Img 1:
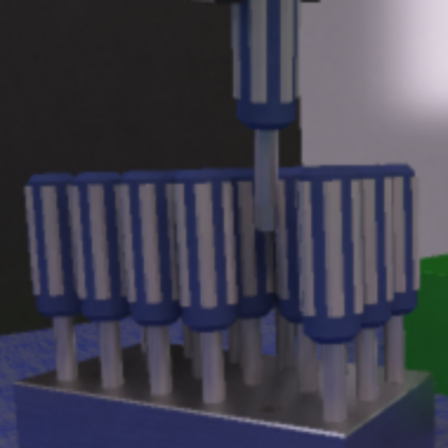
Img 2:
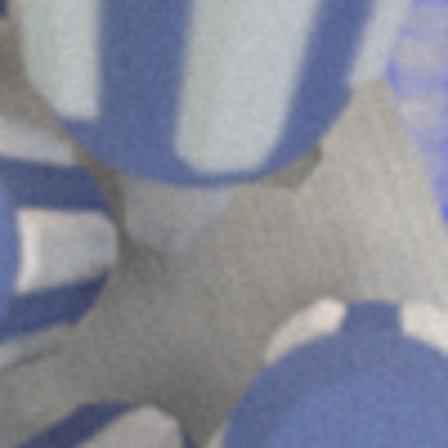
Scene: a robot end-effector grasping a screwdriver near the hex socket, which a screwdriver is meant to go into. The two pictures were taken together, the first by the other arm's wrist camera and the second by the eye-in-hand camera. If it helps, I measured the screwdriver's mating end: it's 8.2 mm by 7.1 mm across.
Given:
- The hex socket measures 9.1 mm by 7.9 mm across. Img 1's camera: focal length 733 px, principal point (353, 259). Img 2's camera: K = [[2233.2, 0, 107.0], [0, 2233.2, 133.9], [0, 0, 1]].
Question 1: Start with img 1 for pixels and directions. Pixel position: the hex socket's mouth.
(272, 409)
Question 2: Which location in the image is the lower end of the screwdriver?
(266, 228)
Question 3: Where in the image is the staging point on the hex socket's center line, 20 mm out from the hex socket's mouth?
(269, 355)
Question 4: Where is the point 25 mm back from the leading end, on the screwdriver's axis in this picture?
(266, 162)
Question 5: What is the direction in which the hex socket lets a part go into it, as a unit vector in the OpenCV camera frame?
[0.03, 0.99, 0.12]
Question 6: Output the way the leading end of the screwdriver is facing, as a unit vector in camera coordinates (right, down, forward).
[-0.05, 0.92, 0.39]
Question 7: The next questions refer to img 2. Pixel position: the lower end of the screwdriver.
(171, 206)
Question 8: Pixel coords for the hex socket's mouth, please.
(281, 150)
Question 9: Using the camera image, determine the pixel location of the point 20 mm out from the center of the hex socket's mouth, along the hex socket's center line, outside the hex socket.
(271, 143)
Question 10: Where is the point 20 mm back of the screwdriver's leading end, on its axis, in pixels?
(182, 128)
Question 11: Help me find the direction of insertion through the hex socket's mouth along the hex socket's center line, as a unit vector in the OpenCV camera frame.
[0.12, 0.04, 0.99]
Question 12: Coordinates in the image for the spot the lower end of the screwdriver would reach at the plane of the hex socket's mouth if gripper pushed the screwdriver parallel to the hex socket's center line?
(231, 210)
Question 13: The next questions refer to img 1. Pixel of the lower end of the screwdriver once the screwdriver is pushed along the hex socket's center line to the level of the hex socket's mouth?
(273, 402)
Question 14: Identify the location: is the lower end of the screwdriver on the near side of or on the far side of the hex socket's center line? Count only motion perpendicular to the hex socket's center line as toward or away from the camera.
far side
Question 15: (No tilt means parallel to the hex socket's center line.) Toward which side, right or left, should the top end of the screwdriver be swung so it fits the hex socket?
left
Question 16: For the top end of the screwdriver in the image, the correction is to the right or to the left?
left
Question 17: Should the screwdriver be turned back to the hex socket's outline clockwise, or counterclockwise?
counterclockwise
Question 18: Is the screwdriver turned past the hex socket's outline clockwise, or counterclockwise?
clockwise
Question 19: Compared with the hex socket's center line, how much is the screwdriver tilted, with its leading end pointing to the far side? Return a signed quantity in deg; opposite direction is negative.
16
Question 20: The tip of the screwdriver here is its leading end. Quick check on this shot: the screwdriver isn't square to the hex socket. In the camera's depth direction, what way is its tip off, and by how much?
Away from the camera, 16°
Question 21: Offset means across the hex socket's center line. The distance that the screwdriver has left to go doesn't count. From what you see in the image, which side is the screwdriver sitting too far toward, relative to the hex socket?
The right
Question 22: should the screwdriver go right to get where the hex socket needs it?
no
